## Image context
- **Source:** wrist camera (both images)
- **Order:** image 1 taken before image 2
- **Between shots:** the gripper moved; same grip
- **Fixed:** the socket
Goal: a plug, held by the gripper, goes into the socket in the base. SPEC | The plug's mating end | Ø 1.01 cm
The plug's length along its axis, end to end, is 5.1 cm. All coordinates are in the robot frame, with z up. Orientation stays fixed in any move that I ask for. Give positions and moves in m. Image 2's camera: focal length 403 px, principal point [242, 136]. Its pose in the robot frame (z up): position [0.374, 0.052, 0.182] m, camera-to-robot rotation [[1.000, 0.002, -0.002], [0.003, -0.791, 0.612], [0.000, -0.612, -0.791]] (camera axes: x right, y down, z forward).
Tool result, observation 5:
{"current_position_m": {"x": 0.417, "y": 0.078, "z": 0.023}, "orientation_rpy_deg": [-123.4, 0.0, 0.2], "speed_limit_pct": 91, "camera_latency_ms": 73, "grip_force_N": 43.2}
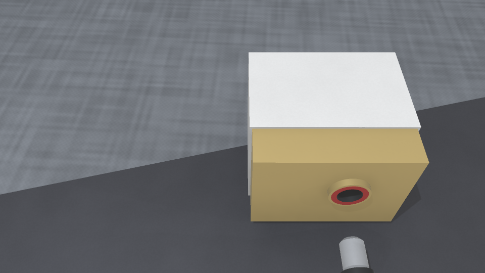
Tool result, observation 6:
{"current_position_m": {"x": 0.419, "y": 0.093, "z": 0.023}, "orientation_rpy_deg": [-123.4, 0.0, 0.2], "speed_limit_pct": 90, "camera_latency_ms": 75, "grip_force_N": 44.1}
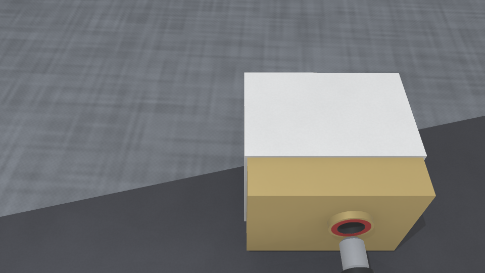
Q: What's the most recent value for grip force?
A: 44.1 N
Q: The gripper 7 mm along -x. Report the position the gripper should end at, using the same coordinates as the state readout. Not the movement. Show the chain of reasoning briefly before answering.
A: Now at {"x": 0.419, "y": 0.093, "z": 0.023}
Move by {"x": -0.007, "y": 0.000, "z": 0.000}
x: 0.419 - 0.007 = 0.412
y: 0.093 + 0.000 = 0.093
z: 0.023 + 0.000 = 0.023
Answer: {"x": 0.412, "y": 0.093, "z": 0.023}
